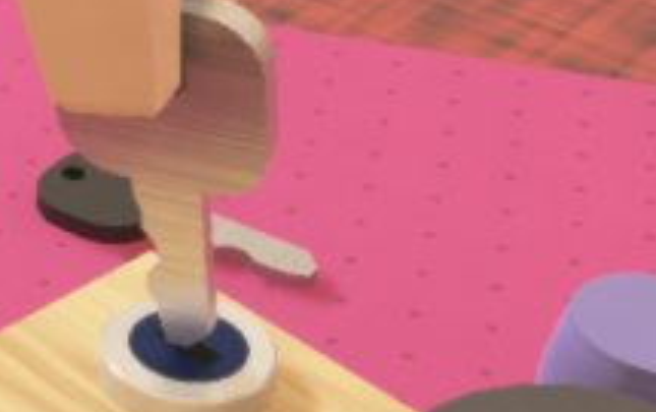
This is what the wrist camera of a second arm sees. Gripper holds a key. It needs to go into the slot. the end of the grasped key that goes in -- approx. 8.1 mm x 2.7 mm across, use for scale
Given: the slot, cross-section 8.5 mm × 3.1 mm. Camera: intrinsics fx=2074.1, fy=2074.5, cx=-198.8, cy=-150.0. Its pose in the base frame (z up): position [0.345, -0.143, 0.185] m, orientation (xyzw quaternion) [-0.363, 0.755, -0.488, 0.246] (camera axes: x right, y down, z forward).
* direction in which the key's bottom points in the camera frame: [0.15, 0.85, 0.51]
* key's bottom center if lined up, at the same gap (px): (189,335)
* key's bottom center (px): (181,336)
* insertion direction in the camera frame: [0.02, 0.91, 0.40]
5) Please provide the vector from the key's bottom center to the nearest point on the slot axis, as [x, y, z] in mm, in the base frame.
[-0.4, -0.8, 0.0]
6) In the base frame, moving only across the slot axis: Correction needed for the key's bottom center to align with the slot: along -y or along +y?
-y
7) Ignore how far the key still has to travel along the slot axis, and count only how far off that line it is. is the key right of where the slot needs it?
no
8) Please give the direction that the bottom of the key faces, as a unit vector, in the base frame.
[0.01, -0.18, -0.98]
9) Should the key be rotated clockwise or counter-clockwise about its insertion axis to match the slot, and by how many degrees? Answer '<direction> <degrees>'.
clockwise 23
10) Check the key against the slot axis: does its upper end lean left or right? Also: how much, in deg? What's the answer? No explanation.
left, 6°
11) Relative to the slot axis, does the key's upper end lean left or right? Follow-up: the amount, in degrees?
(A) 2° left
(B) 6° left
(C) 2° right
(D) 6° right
B
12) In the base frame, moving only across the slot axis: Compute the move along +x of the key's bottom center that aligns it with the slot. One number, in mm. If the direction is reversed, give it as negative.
0
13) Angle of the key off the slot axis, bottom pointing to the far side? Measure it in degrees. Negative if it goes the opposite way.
8
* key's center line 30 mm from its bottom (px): (166,136)
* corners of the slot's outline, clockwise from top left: (152,332), (170,322), (224,357), (207,367)
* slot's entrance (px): (188,344)
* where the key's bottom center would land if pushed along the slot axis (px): (181,346)
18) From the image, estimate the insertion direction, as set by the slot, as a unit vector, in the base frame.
[0.00, 0.00, -1.00]
